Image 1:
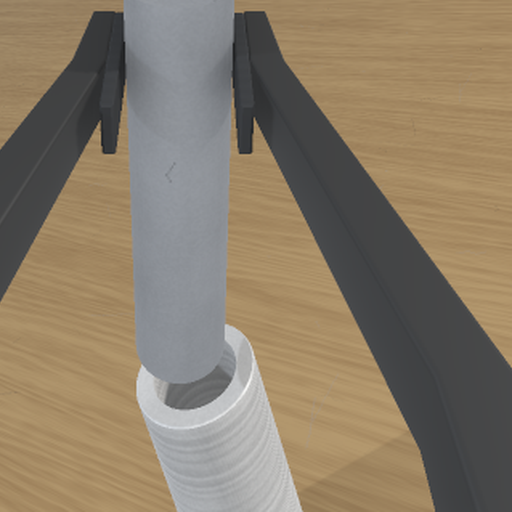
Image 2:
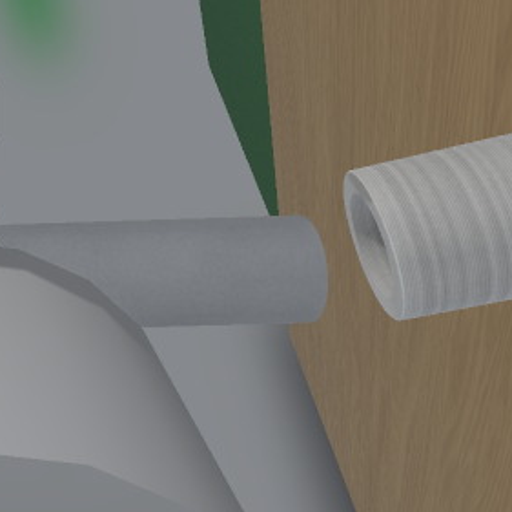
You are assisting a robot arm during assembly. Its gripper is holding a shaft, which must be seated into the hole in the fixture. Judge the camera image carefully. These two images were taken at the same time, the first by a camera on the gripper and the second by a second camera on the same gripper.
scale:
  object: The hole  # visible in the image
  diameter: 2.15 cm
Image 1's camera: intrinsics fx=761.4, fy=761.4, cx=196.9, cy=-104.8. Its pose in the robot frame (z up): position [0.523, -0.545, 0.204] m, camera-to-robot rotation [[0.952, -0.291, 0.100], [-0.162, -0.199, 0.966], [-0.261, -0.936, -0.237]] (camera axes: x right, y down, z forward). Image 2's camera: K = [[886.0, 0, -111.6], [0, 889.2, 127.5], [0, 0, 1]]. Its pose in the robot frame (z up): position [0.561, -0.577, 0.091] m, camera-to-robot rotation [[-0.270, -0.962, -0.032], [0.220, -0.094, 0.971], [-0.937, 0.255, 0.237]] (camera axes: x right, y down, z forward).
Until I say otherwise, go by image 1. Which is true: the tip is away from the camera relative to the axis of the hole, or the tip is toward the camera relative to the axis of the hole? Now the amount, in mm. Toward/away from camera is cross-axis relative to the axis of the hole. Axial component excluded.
Toward, 4.8 mm
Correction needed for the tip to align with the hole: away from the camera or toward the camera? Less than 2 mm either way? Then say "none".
Away
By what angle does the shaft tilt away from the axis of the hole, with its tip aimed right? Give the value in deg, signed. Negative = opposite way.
-12.3
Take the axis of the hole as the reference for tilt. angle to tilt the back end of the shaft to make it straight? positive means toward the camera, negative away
-12.9°
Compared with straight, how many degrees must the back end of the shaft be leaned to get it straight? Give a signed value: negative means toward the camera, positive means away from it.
+12.9°
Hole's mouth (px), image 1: (194, 370)
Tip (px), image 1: (180, 340)
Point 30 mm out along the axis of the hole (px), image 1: (161, 271)
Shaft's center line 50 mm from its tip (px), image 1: (179, 177)
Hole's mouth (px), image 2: (370, 244)
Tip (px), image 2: (303, 268)
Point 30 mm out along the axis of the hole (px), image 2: (217, 277)
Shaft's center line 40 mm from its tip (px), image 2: (101, 274)
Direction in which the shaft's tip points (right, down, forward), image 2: [1.00, -0.04, -0.03]
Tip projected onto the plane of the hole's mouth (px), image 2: (379, 252)
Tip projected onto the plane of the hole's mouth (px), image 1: (195, 386)
